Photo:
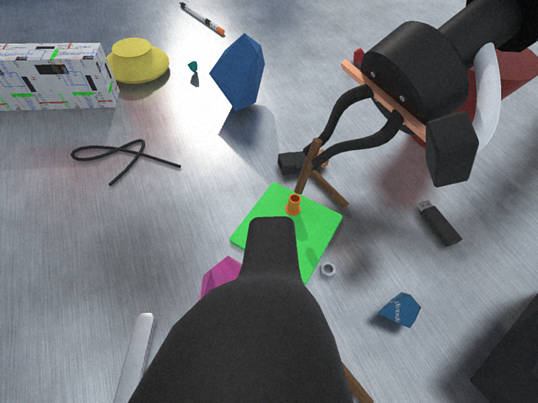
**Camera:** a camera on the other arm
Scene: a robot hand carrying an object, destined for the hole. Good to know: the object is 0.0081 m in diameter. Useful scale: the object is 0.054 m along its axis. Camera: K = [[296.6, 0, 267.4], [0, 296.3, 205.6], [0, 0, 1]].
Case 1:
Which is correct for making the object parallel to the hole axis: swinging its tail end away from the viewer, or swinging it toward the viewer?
toward
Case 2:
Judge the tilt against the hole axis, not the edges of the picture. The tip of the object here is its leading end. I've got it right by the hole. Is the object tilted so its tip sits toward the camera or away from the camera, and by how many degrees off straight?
Tip toward the camera, 18°
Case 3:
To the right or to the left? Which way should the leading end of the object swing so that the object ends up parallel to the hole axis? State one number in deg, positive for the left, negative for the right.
-7
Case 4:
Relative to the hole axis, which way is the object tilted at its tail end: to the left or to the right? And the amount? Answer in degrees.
right, 7°
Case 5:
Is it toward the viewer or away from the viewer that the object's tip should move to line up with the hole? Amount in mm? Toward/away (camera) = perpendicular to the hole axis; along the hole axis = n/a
0 mm
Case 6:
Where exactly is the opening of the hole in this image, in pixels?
(294,198)
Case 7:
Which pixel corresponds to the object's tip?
(298,191)
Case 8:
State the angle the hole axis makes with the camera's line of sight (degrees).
37°
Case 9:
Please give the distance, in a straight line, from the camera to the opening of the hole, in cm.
28.5 cm
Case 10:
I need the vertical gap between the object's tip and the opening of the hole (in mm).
10 mm
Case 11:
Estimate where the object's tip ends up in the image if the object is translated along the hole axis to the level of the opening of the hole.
(296,198)
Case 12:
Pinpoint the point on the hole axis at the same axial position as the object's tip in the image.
(296,191)
